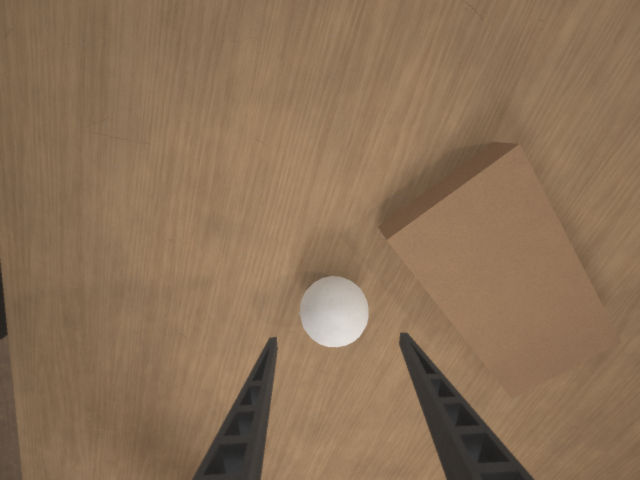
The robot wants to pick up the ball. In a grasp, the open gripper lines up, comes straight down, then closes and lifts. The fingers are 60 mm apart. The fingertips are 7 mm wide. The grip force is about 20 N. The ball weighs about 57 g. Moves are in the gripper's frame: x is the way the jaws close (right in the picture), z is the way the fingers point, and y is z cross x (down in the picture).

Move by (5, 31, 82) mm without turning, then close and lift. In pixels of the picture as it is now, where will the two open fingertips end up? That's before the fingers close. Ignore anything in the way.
(298, 300) and (373, 297)

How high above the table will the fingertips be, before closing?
32 mm

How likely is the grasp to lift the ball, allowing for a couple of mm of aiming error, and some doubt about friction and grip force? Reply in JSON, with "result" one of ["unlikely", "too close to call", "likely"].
{"result": "too close to call"}

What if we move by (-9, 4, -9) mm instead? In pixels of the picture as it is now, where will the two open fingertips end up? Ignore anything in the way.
(256, 364) and (384, 359)

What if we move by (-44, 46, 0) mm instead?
(203, 411) and (313, 407)

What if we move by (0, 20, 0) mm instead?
(280, 373) and (396, 369)
